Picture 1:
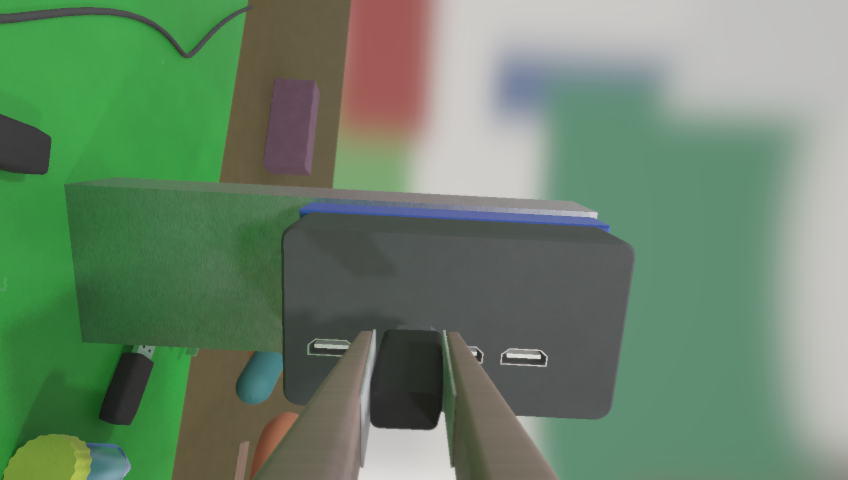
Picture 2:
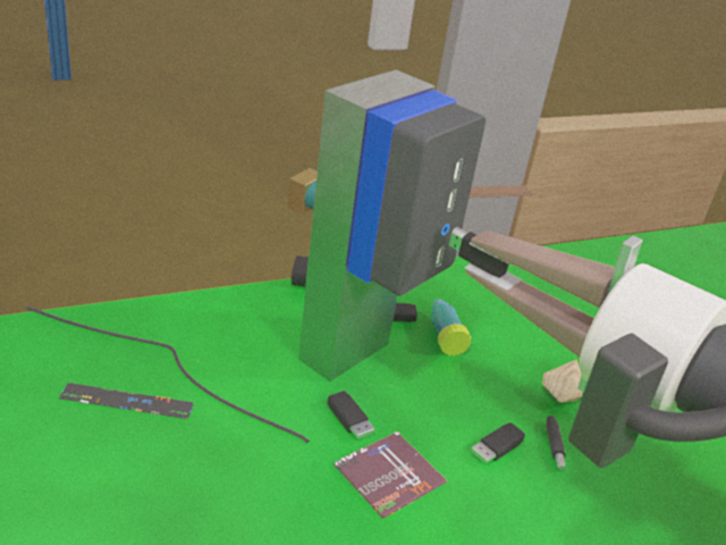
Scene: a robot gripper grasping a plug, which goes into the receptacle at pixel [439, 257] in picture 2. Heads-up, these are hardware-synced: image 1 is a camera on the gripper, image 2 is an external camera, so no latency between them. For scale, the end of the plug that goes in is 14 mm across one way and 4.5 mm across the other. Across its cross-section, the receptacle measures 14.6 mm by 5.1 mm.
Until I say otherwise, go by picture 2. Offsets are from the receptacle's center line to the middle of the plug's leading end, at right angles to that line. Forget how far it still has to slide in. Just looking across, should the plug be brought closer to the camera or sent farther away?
farther away

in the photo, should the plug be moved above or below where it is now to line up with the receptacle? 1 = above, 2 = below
2

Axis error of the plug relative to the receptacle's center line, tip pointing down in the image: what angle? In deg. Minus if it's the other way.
-1.1

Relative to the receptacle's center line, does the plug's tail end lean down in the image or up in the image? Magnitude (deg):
down, 1.1 deg

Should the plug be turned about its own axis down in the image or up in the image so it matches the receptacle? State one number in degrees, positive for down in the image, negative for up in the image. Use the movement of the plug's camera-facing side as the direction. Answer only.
-1.8

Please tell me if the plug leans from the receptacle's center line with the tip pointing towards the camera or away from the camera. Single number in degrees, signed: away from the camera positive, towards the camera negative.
-1.7
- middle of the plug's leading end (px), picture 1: (414, 332)
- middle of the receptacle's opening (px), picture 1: (331, 347)
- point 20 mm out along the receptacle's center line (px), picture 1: (317, 378)
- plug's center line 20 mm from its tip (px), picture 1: (410, 365)
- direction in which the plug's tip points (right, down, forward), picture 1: [0.03, -0.23, 0.97]
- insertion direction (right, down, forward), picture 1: [0.00, -0.22, 0.98]
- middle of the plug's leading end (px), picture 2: (452, 237)
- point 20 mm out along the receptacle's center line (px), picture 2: (464, 270)
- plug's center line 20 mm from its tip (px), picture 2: (478, 251)
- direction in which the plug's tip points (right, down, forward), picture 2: [-0.75, -0.47, 0.47]
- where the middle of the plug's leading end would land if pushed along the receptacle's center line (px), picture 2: (435, 228)
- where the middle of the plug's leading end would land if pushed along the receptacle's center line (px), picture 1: (415, 314)

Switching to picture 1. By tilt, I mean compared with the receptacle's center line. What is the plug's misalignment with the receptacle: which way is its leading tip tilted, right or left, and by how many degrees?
Right, 1.6 degrees

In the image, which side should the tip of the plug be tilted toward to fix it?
Left

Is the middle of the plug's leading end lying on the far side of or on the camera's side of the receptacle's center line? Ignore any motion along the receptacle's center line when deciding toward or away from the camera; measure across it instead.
camera's side

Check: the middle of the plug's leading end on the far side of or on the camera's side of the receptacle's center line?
camera's side
